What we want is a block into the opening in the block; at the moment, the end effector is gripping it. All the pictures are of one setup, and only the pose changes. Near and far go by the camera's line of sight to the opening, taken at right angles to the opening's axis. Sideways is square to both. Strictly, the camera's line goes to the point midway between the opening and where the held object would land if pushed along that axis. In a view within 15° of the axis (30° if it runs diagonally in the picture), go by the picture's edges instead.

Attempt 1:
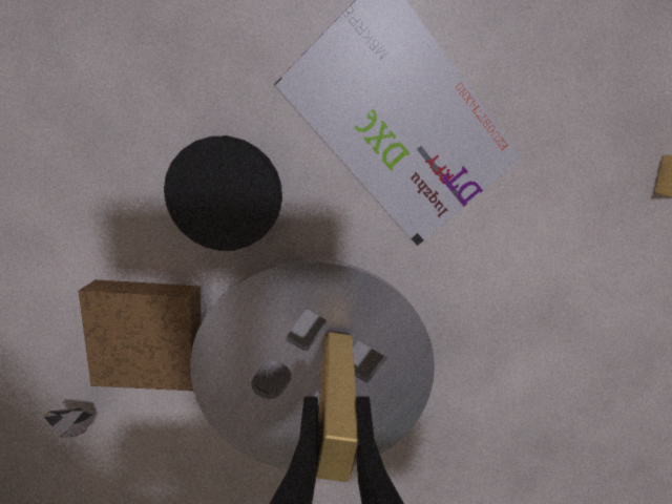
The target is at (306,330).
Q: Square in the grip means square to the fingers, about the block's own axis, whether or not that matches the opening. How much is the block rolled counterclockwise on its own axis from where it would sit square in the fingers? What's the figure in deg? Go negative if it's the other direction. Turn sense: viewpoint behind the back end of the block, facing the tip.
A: -10
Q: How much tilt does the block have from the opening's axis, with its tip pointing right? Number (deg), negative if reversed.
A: 2
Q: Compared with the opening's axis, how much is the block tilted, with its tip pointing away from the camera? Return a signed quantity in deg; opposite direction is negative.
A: -3
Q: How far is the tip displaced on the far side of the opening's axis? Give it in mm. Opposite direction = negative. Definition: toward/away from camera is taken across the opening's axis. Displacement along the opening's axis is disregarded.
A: 7

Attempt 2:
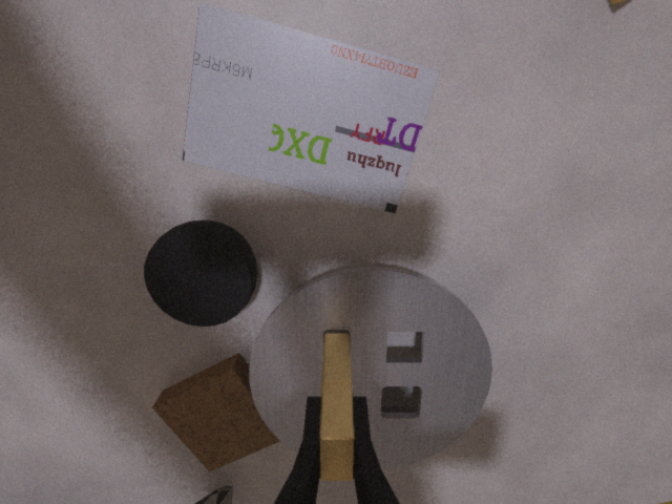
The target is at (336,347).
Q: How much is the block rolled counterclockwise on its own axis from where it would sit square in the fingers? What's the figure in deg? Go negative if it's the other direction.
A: 0
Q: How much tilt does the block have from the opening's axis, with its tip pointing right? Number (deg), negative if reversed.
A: 0
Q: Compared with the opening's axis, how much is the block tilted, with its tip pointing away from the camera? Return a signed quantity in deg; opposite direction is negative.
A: 0
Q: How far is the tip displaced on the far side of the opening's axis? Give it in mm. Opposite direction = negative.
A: 0

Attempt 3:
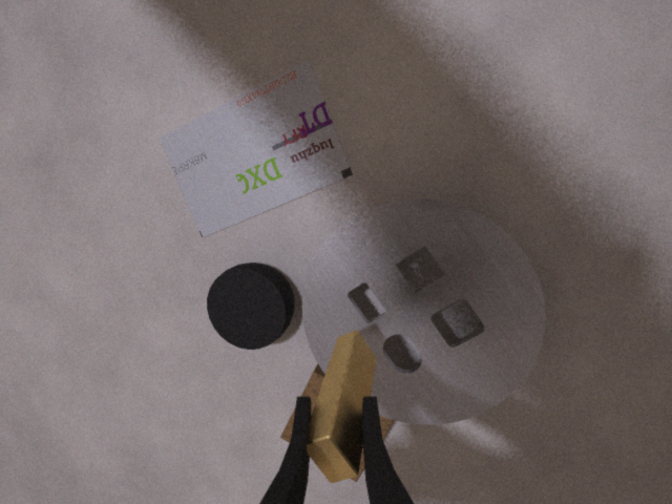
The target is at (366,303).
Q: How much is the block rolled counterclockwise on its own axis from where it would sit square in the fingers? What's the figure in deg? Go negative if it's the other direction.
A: 33
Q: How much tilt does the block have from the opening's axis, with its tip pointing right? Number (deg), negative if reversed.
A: -5
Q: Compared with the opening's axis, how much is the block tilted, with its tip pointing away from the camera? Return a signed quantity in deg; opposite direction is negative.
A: -9
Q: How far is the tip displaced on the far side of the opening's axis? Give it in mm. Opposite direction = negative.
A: 12

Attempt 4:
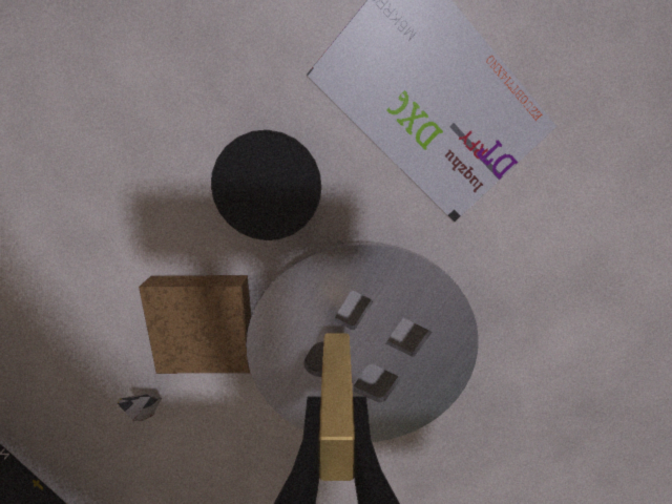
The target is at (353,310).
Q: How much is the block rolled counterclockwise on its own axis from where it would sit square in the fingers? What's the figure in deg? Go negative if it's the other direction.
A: 0
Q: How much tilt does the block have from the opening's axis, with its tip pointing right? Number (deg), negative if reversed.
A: 0
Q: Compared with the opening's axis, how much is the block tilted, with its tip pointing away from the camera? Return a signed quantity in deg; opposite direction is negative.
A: 0
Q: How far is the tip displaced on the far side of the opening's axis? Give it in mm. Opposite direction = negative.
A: 11

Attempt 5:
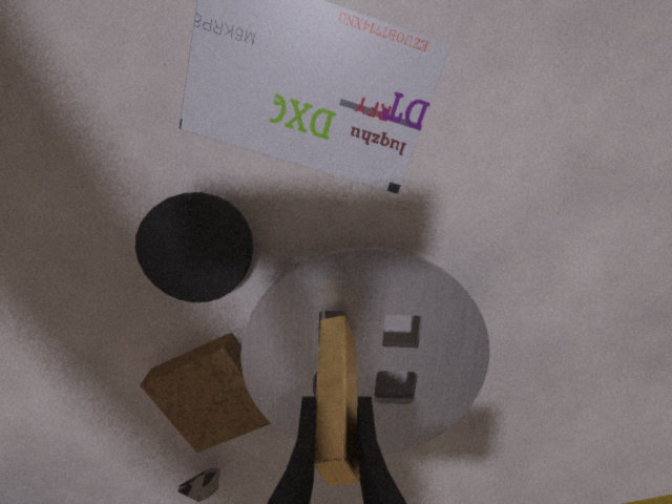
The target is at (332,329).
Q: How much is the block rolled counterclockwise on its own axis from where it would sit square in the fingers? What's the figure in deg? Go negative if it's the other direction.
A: 16
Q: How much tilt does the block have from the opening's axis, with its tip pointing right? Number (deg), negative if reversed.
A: 0
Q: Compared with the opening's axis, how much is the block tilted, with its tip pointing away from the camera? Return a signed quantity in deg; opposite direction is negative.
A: -17
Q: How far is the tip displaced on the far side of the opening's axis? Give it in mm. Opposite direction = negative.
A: -1

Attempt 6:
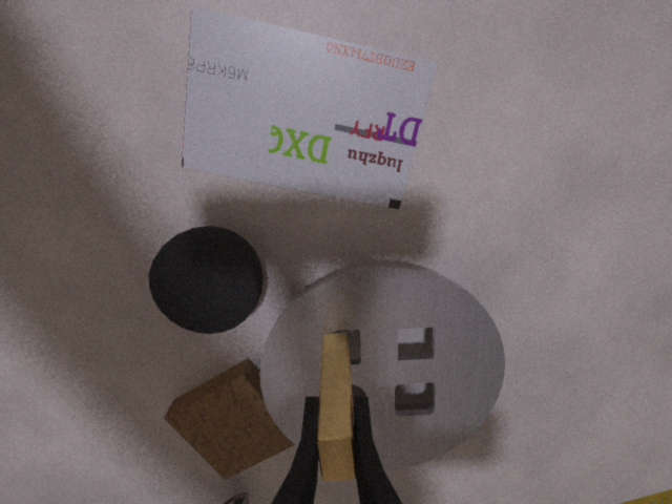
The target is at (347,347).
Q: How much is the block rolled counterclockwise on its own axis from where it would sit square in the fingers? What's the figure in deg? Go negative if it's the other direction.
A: 6
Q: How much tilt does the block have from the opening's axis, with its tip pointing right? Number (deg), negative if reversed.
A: 1
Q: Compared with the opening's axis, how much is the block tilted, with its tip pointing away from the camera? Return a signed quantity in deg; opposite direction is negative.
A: 0
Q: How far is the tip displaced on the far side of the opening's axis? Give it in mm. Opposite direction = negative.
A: 1

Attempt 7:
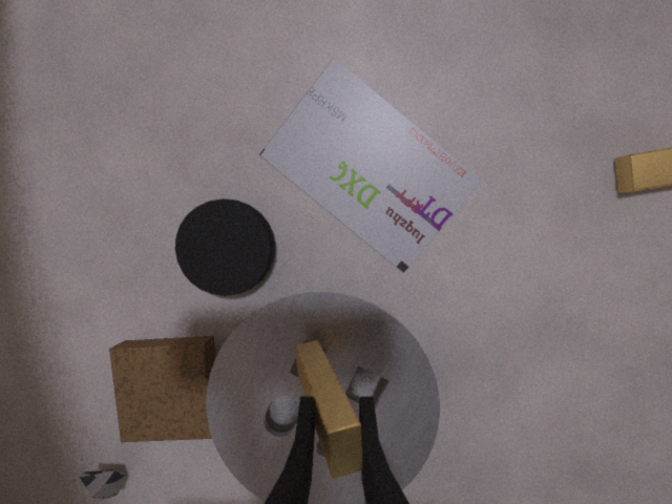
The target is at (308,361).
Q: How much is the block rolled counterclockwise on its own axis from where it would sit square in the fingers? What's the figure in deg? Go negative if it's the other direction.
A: 5
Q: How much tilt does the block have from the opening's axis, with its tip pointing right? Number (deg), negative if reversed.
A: -20
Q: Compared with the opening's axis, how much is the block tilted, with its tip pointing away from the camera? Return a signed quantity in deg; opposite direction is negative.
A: -2
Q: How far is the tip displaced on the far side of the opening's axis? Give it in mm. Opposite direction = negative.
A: -5

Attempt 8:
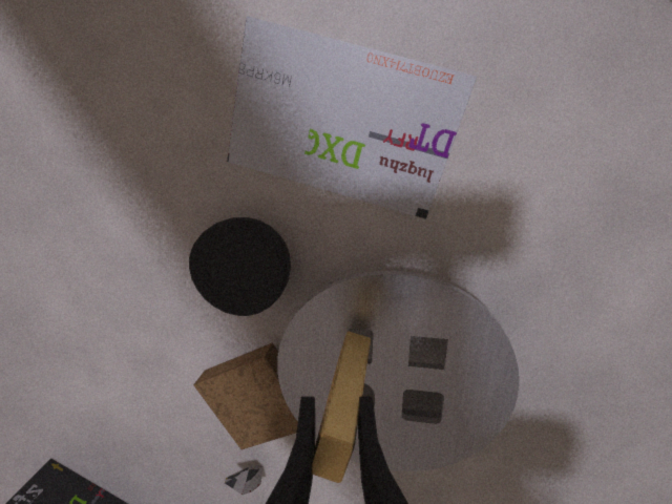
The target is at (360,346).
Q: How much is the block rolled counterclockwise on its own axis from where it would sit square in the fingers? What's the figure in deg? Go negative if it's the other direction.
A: -14
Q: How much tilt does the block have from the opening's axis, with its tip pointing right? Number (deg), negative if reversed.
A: 0
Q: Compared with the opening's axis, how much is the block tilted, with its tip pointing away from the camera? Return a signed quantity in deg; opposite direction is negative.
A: 0
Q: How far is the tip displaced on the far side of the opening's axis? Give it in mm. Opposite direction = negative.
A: -2
